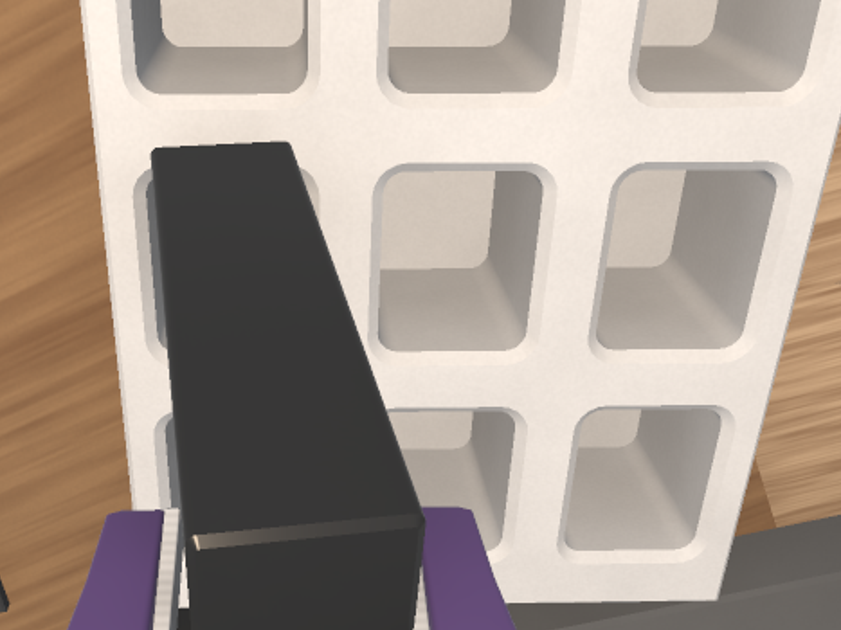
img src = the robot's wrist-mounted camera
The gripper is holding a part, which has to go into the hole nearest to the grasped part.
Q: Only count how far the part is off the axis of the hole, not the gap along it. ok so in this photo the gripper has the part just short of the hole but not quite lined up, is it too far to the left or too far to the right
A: too far to the left
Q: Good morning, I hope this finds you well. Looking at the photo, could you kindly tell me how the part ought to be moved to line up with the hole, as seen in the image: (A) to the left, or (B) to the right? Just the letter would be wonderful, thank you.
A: B
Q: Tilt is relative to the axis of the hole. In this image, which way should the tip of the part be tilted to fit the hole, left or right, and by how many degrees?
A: Right, 9 degrees
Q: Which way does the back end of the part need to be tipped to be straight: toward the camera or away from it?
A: The back end needs to be tipped toward the camera.
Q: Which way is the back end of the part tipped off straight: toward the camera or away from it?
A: The back end is tipped away from the camera.
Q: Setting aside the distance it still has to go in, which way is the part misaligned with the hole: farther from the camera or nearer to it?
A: Nearer
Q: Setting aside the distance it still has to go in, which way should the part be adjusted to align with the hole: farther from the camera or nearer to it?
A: Farther
